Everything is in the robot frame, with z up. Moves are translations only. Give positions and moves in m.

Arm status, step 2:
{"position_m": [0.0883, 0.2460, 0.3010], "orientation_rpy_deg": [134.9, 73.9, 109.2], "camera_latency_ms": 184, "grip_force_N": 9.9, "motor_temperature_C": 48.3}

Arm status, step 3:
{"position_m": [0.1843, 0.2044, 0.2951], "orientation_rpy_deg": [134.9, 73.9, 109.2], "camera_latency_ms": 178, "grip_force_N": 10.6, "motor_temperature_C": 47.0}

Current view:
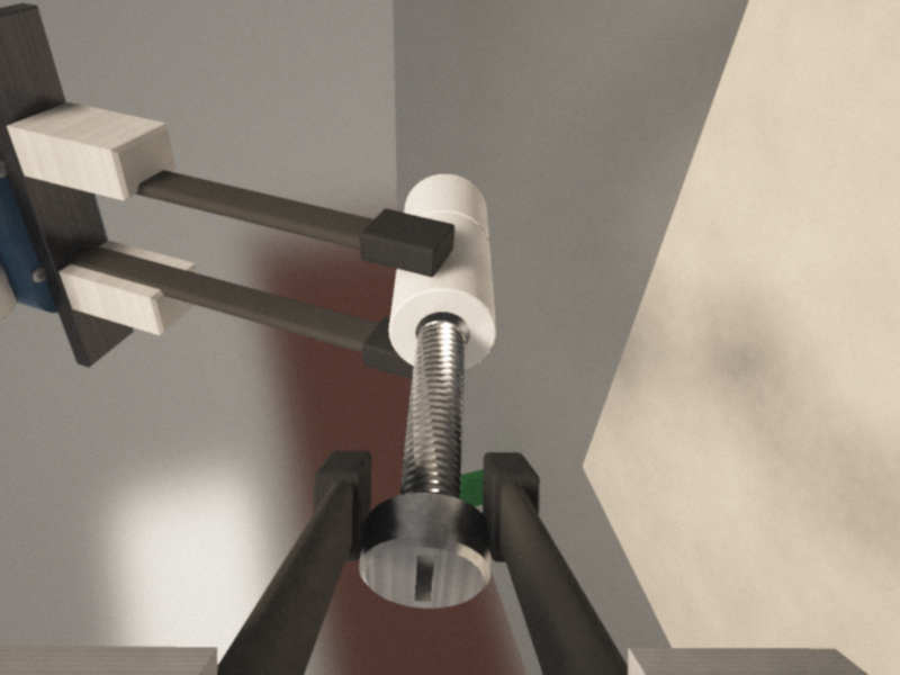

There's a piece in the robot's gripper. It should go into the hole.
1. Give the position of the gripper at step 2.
[0.0883, 0.2460, 0.3010]
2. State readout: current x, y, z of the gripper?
[0.1843, 0.2044, 0.2951]
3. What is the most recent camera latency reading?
178 ms
